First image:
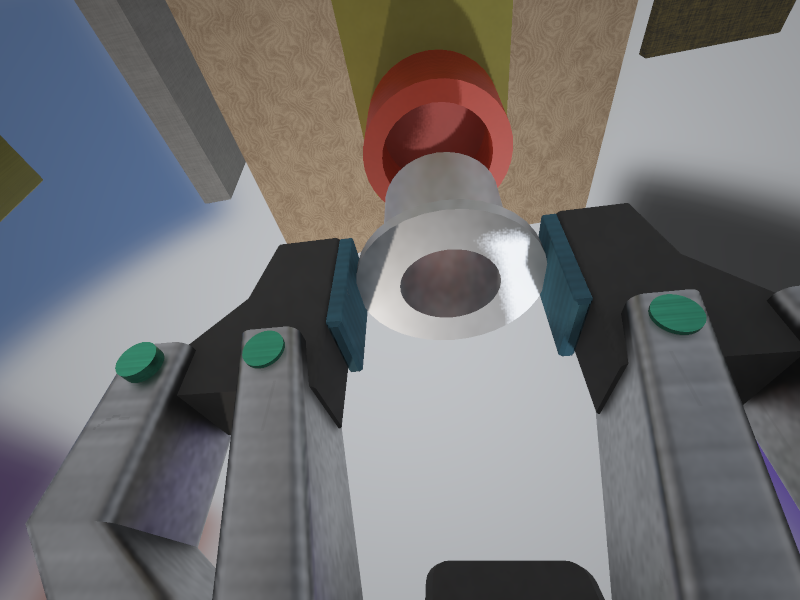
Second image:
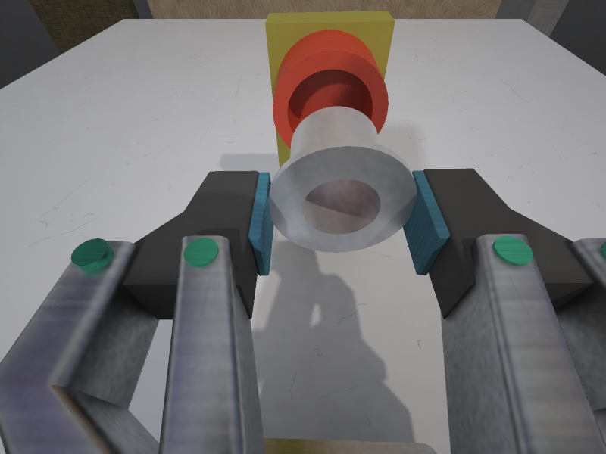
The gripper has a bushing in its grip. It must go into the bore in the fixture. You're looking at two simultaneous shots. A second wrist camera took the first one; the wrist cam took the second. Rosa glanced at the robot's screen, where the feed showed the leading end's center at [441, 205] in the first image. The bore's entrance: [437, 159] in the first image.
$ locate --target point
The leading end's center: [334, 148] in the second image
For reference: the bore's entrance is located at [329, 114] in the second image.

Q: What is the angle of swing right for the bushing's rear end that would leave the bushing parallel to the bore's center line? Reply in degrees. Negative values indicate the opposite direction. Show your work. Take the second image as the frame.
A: Leading end at [334, 148]
20 mm back along its center line: [340, 208]
If it were straight, that would be at [340, 209]
The difference has a component of 0.1 px right
At about 5.32 px/mm, that's 0.1 / 5.32 = 0.0 mm
Its rear end leans asin(0.0 / 20) = 0° that way
So: 0

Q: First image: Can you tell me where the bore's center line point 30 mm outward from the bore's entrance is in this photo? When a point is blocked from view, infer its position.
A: [447, 257]

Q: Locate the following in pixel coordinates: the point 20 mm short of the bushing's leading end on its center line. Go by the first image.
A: [449, 285]

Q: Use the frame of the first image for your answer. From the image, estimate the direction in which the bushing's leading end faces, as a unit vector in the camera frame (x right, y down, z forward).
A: [0.01, -0.76, 0.65]

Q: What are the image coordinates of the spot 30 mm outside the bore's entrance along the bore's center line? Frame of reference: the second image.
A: [337, 187]

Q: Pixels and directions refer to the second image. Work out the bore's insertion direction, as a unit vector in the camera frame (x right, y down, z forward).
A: [0.01, -0.76, 0.66]

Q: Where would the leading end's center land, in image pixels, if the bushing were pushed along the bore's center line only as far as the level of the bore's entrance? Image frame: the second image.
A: [330, 114]

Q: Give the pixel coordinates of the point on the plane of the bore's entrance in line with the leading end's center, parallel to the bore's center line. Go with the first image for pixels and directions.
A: [436, 159]
